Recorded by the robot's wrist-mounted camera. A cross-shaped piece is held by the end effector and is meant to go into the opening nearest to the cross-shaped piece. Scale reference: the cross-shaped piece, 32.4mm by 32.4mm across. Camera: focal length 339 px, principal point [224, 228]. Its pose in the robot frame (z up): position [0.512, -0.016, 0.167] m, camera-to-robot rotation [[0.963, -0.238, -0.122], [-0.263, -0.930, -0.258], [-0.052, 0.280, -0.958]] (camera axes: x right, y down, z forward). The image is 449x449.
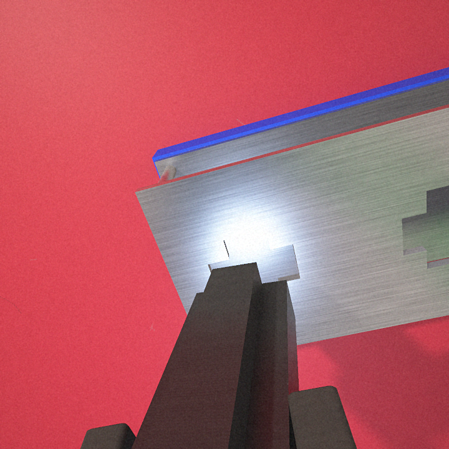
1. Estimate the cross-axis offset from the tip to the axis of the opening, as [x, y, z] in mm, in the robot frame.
[5.4, 4.0, 0.8]
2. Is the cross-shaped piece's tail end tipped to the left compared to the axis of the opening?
yes
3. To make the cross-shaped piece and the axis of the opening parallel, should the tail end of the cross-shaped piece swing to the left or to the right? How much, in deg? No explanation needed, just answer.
right, 8°
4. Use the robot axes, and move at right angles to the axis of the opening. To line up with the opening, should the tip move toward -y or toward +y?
+y
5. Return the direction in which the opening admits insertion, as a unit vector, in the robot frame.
[0.00, 0.20, -0.98]
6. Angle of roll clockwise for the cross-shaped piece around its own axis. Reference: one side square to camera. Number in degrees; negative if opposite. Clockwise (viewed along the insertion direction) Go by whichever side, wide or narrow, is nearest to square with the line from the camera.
-22
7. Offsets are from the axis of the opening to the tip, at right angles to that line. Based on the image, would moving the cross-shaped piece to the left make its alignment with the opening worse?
Yes
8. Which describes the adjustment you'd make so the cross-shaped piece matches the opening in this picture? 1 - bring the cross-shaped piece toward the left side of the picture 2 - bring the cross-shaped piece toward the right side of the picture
2
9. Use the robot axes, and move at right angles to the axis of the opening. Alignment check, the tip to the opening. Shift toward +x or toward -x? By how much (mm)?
+x, 5.4 mm
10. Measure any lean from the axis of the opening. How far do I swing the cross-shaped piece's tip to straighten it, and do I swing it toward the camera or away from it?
6°, toward the camera
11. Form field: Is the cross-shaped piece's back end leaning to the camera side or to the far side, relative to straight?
The back end leans 6° to the camera side.
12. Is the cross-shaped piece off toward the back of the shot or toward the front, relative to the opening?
Toward the back
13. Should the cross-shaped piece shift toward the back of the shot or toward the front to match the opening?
Toward the front
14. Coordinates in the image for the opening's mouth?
[254, 271]
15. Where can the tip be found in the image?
[245, 305]
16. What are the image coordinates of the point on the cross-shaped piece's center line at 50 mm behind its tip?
[222, 438]
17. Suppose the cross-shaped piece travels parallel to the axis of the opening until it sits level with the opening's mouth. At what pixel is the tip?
[243, 283]
